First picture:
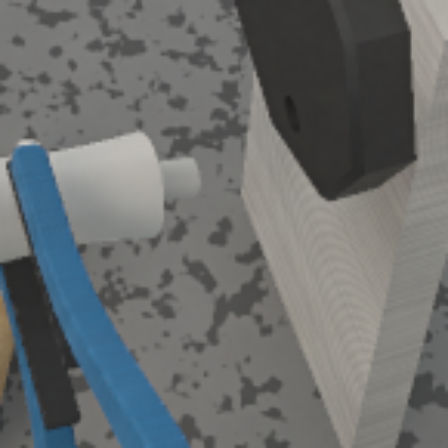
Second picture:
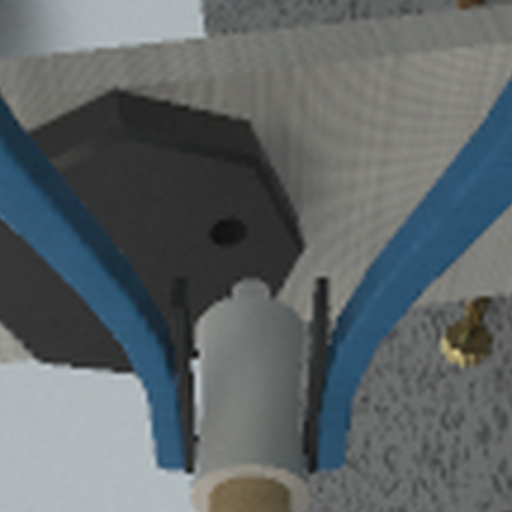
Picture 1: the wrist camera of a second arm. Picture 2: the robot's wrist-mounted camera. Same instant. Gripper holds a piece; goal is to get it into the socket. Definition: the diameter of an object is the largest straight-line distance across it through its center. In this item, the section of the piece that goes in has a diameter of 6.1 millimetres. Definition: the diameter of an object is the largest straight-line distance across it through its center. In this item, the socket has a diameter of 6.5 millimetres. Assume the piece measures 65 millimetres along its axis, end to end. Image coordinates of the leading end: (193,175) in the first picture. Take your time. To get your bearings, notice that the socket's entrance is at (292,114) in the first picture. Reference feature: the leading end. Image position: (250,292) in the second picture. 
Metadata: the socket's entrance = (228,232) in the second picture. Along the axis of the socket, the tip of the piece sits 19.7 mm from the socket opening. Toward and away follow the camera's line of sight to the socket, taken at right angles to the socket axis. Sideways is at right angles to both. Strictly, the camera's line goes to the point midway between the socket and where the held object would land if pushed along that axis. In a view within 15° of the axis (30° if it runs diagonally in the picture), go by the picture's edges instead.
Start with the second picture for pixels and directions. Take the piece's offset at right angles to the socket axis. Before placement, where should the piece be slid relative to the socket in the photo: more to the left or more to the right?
It should be slid more to the left.

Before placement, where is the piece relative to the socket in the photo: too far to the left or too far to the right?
It's too far to the right.

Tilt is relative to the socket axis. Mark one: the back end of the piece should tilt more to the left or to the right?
right

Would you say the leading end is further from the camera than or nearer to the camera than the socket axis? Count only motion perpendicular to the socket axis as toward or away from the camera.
Nearer

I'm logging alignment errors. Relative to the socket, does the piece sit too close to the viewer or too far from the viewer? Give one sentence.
It sits too close to the viewer.
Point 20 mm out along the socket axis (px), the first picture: (179,144)
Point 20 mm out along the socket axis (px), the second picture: (248,320)
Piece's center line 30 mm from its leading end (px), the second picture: (250,452)
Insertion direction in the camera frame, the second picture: [-0.18, -0.83, 0.53]
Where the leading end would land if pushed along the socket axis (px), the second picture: (229,205)
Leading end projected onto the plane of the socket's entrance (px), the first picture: (305,144)
